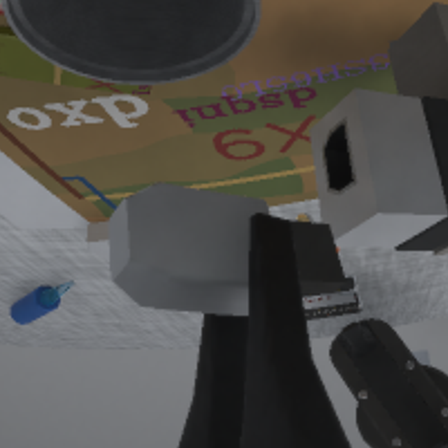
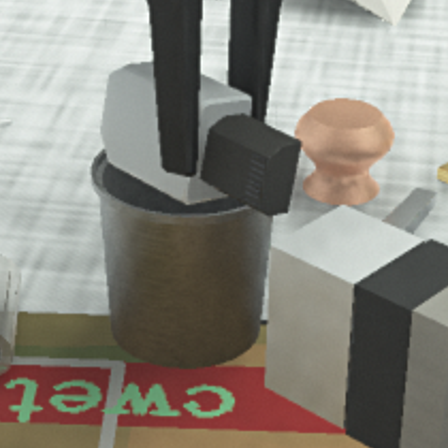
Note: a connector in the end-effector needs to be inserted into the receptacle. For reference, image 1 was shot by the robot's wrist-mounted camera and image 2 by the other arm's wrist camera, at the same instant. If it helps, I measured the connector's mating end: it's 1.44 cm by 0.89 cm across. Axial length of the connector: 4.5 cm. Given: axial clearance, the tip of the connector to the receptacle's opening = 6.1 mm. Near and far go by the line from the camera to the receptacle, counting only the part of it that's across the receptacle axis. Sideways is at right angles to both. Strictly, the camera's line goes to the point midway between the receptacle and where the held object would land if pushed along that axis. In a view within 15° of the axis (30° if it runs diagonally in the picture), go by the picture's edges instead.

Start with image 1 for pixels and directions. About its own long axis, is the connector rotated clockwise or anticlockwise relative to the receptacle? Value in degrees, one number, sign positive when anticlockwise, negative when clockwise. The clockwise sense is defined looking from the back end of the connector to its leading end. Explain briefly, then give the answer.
Across its leading end, its midline runs from (319, 234) to (335, 292)
Matched to the receptacle, that would run from (322, 231) to (331, 294)
So it's rolled about 12° anticlockwise
Final answer: +12
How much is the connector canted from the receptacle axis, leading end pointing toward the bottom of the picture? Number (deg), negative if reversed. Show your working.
Leading end at (326, 262)
30 mm back along its center line: (193, 250)
If it were straight, that would be at (189, 253)
The difference has a component of 4.1 px toward the top of the picture
At about 5.06 px/mm, that's 4.1 / 5.06 = 0.8 mm
Its back end leans asin(0.8 / 30) = 2° that way, so its leading end points toward the bottom of the picture
Final answer: +2
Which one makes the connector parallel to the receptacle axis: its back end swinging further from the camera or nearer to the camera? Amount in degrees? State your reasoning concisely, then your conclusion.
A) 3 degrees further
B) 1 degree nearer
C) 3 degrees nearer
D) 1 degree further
If it were straight, the connector would be seen about 58° from end-on
It's seen about 55° from end-on
Its back end leans 58 - 55 = 3° nearer to the camera, so its leading end points further from the camera
Final answer: A
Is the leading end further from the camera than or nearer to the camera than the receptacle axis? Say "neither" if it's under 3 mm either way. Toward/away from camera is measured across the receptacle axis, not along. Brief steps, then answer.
Image 1: leading end at (326, 262), receptacle at (337, 160)
Image 2: leading end at (280, 180), receptacle at (301, 307)
Let g be the gap along the axis, d the offset away from image 1's camera, and s the offset downward in image 1
s ≈ 23.2 mm
In image 1 it looks -1.0 mm out along the axis: 0.85 g + 0.52 d - 0.05 s = -1.0
In image 2 it looks -19.1 mm across the axis (down is positive): 0.89 d - 0.45 s = -19.1
Solving: g = 6.1 mm, d = -9.7 mm
Final answer: Nearer
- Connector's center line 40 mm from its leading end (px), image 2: (137, 109)
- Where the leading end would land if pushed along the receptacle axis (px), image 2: (305, 191)
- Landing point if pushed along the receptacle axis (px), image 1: (351, 263)
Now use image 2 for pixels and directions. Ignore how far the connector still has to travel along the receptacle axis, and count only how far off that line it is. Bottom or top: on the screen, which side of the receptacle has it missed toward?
top
